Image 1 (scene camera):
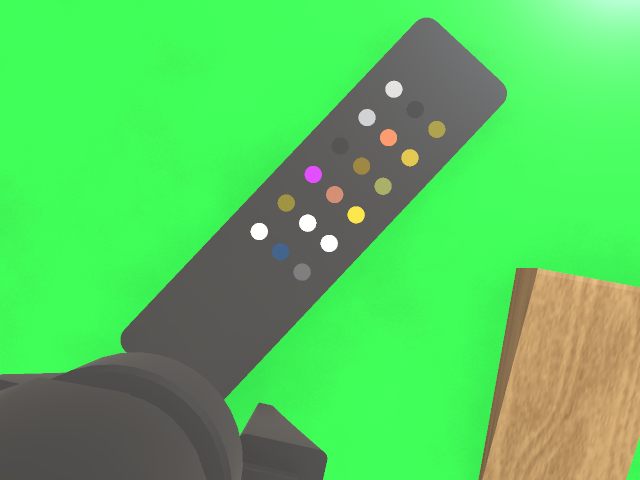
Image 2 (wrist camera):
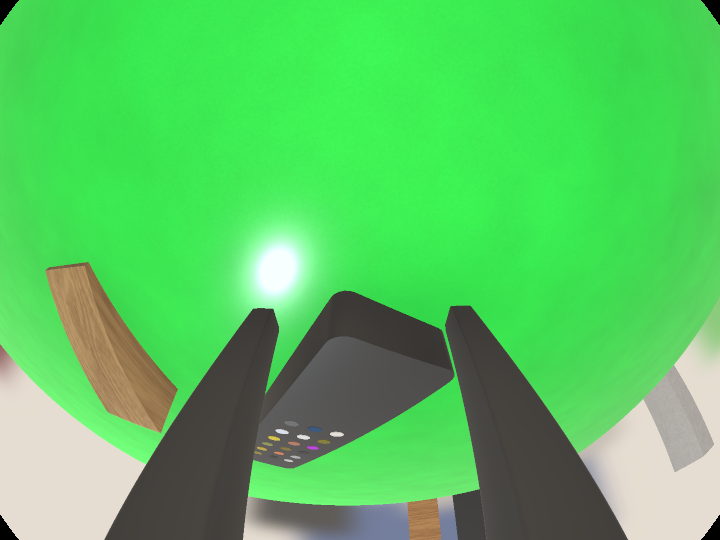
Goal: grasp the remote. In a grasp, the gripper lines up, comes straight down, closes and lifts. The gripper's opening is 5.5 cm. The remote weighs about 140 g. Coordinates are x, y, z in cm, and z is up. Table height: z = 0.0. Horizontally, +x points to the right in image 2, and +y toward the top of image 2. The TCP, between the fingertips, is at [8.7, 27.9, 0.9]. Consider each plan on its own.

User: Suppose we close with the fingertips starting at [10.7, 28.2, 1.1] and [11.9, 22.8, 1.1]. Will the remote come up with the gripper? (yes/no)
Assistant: no

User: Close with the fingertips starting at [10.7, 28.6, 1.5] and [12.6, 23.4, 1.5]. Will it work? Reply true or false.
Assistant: false

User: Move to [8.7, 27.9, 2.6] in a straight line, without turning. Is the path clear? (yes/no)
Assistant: yes

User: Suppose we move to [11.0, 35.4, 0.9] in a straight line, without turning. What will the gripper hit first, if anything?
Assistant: Nothing
